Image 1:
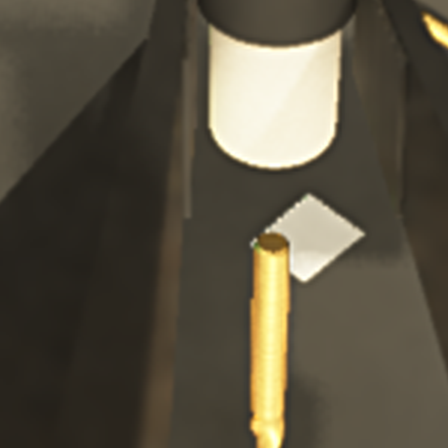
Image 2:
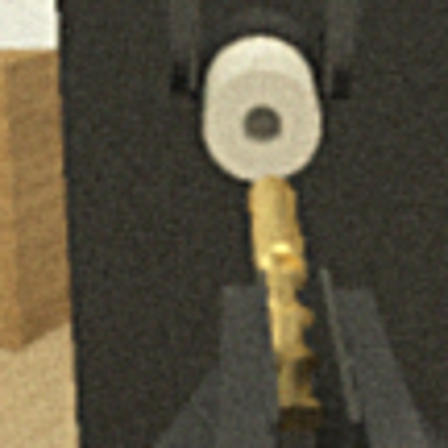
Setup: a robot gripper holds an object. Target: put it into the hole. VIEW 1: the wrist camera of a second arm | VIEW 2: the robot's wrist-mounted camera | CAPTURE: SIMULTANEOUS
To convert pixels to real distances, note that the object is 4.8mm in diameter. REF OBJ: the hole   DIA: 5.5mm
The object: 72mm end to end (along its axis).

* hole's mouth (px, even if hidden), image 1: [272, 119]
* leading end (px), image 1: [272, 242]
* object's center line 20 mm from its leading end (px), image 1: [269, 347]
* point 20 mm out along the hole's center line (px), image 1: [269, 231]
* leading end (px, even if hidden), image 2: [271, 193]
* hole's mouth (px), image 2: [262, 125]
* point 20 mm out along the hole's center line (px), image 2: [266, 170]
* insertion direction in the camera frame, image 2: [0.01, -0.25, 0.97]
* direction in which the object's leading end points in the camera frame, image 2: [0.01, -0.17, 0.99]
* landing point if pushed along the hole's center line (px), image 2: [265, 137]
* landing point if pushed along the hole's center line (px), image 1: [276, 110]

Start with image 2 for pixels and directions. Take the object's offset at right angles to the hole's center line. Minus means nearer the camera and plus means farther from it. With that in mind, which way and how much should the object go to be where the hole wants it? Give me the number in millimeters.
-2 mm

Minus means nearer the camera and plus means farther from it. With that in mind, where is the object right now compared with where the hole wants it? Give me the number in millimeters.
+2 mm

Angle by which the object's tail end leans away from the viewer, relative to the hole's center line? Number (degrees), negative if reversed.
-4.8

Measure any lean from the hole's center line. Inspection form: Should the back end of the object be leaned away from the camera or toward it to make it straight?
The back end should be leaned 4.8° away from the camera.
